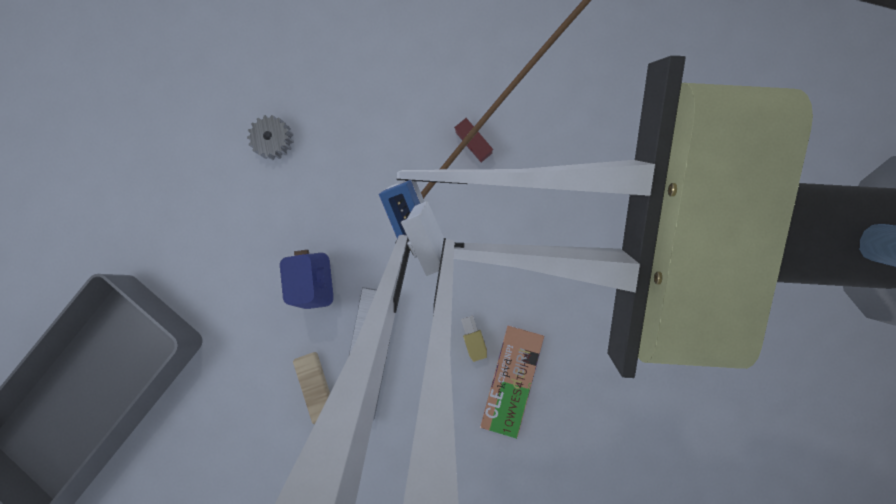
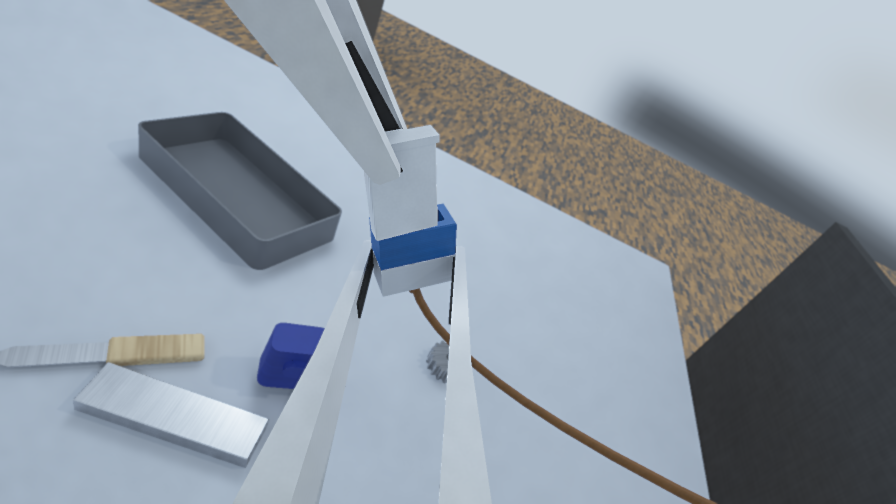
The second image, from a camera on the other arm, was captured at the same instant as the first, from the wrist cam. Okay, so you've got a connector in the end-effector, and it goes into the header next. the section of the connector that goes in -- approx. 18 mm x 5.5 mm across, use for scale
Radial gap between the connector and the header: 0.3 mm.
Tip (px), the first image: (430, 225)
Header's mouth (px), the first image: (404, 218)
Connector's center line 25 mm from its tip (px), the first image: (423, 243)
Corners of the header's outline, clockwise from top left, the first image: (387, 198), (402, 192), (420, 237), (406, 243)
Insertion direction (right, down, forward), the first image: [0.04, -0.25, 0.97]
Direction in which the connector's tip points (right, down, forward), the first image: [0.04, -0.29, 0.96]
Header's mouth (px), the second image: (412, 219)
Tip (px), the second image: (404, 228)
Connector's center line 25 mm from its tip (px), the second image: (398, 148)
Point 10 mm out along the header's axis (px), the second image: (412, 192)
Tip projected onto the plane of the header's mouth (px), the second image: (405, 241)
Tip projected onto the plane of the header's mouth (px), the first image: (431, 222)
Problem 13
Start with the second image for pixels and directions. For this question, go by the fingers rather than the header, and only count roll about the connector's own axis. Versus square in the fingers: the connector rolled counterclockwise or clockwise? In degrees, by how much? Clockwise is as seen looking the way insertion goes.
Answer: Counterclockwise, 28°
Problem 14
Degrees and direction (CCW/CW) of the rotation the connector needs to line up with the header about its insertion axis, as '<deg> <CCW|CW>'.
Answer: 2 CW
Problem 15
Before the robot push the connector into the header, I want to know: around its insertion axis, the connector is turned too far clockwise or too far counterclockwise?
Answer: Too far counterclockwise
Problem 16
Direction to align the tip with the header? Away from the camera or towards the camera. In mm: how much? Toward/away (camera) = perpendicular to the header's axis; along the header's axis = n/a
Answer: Away, 10.4 mm
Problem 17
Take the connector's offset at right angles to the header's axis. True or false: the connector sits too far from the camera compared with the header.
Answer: False
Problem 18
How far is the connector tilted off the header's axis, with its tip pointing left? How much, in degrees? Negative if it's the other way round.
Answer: -2
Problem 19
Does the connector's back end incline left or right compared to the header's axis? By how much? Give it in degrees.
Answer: Left, 2°
